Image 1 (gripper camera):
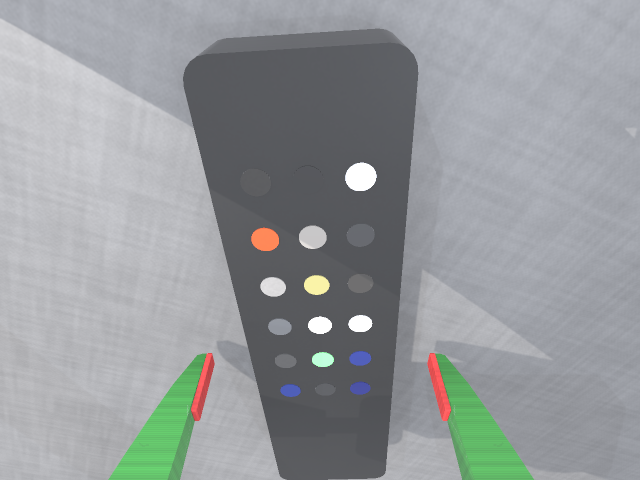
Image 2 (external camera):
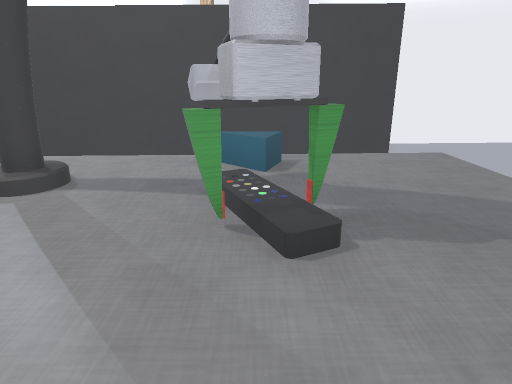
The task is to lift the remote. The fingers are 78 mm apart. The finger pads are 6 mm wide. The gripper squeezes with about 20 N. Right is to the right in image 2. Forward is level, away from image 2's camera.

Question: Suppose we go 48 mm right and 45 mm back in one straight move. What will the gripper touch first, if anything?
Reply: The remote
